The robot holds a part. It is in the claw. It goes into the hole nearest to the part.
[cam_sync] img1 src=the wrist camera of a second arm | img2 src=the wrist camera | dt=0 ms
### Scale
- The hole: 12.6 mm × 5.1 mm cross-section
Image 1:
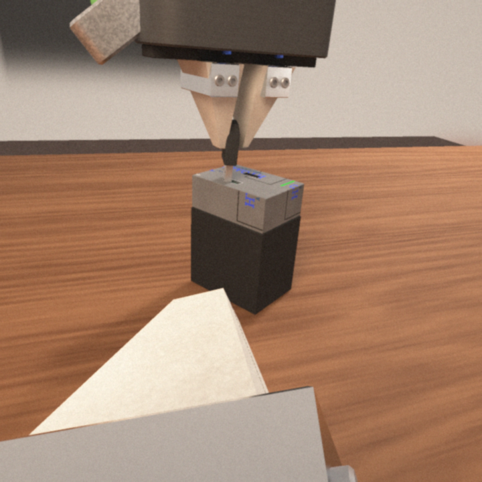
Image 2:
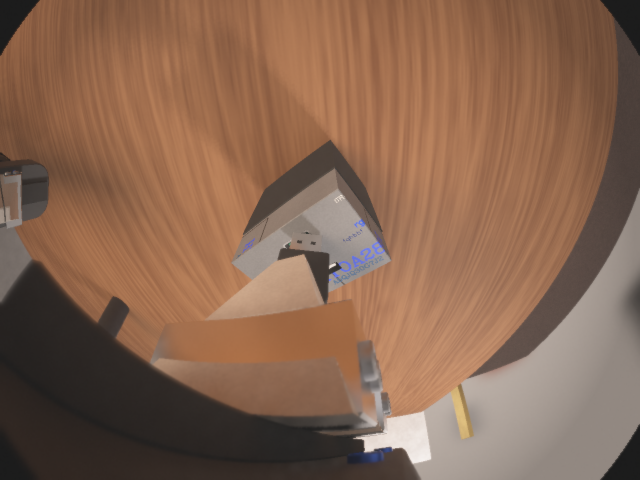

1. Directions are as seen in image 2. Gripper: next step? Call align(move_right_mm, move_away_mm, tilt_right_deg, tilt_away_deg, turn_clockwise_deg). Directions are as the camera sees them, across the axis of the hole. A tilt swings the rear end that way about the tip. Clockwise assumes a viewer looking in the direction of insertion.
align(-3.2, 3.3, 2, -3, -43)

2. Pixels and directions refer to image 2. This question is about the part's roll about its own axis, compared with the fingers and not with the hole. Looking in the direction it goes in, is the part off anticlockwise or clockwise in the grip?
clockwise

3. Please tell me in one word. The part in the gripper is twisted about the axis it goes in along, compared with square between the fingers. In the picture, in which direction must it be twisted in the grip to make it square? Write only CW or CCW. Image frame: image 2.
CCW

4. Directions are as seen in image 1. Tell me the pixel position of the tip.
(227, 178)

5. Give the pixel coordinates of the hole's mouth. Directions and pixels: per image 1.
(232, 181)

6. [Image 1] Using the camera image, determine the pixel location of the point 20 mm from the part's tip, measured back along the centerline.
(230, 149)

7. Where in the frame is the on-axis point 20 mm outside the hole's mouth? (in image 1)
(234, 151)

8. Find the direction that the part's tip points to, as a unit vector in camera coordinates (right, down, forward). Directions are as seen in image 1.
[-0.11, 0.88, 0.47]

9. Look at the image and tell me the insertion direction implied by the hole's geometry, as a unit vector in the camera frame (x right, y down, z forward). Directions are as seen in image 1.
[-0.06, 0.90, 0.44]

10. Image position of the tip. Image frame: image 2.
(307, 237)

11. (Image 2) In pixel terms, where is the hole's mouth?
(299, 242)

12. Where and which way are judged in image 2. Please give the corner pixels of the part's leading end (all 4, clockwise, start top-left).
(293, 232), (322, 235), (321, 243), (292, 240)

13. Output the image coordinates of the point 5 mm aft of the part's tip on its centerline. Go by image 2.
(306, 245)

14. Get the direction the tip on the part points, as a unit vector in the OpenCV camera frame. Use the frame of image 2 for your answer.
[0.05, -0.63, 0.78]

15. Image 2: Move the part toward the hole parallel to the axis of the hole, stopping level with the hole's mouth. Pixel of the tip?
(307, 237)

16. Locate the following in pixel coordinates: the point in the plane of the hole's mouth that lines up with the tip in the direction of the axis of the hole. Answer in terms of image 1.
(227, 179)
